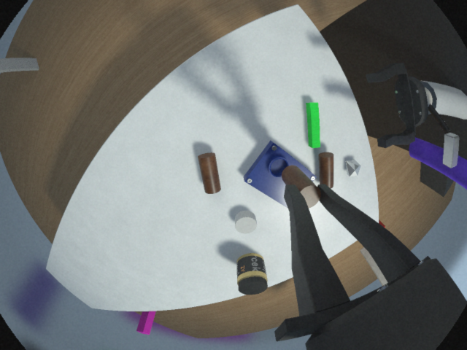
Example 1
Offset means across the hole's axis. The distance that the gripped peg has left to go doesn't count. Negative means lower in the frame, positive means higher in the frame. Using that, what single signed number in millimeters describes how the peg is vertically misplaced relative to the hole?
+3.2 mm
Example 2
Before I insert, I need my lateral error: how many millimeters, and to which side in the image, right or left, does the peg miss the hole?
5.9 mm, right
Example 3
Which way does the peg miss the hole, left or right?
right
